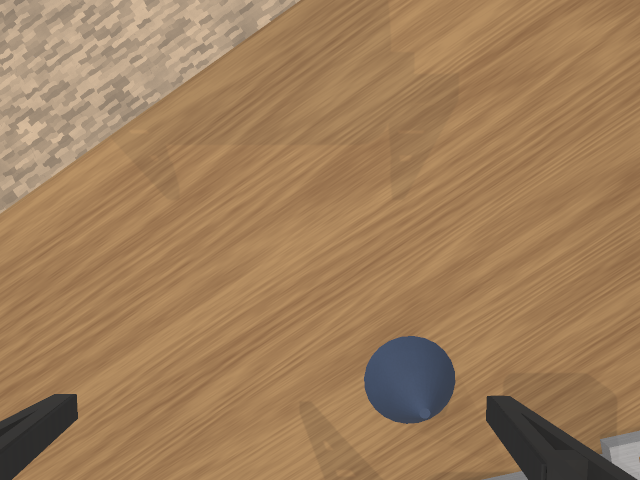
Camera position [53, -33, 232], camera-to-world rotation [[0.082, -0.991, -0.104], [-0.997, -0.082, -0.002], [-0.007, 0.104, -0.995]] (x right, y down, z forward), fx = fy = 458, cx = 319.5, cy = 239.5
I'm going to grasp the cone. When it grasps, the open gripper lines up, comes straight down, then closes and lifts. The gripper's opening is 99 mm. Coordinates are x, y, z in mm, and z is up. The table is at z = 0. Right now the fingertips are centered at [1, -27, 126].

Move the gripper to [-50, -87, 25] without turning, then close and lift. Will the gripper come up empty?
Yes.

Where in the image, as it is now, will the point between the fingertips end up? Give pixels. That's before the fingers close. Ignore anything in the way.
[419, 420]

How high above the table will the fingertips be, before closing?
25 mm

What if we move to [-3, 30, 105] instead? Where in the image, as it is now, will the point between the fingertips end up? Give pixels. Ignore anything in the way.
[89, 368]

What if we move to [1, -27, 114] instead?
[285, 386]
